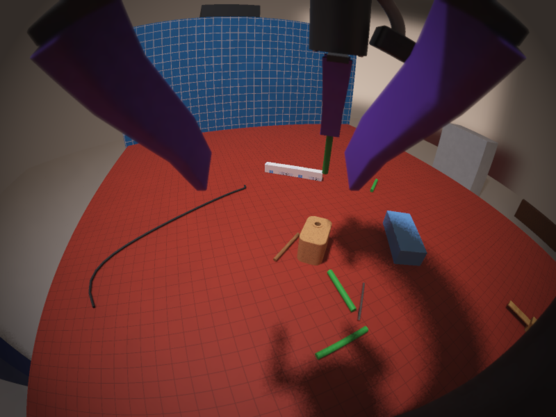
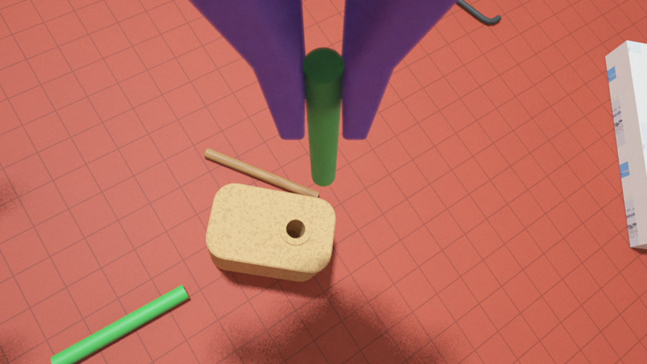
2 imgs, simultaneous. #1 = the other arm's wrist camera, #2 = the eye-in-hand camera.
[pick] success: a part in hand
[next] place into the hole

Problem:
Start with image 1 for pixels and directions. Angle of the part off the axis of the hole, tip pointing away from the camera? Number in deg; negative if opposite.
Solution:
10.1
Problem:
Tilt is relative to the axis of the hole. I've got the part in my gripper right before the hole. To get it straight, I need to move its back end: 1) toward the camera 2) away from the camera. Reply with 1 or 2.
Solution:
2
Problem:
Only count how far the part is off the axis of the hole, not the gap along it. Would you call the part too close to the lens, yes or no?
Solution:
Yes
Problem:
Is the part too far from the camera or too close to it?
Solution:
Too close to the camera, by 0.8 mm.
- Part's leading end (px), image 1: (325, 172)
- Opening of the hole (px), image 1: (317, 223)
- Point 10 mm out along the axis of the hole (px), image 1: (318, 218)
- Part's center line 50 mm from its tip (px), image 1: (329, 137)
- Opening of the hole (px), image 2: (295, 228)
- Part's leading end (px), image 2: (323, 175)
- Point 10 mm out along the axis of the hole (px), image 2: (298, 224)
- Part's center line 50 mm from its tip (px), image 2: (323, 107)
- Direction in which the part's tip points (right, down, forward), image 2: [0.00, 0.30, 0.95]
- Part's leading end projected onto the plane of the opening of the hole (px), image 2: (294, 227)
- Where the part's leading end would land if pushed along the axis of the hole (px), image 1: (317, 224)
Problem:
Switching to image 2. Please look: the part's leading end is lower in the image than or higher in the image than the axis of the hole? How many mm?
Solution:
Higher, 0.7 mm
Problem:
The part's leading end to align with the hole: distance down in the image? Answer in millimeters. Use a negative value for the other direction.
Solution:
0.7
